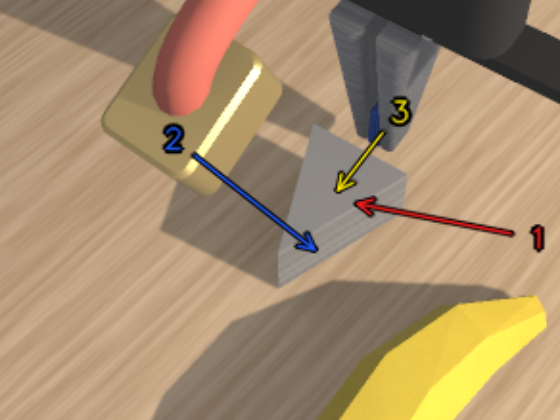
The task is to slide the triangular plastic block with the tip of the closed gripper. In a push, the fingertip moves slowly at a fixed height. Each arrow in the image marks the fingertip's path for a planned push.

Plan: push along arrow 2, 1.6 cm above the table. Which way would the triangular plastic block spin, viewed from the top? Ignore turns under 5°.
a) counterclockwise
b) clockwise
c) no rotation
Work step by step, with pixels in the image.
The push goes from (194, 155) to (314, 249).
In the image, it goes mostly right.
The center of mass is at (332, 201). Projected to the push's height, it's at (333, 194).
The push's line passes below the center of mass.
Pushing right, below the center of mass, turns it counterclockwise.
Answer: a
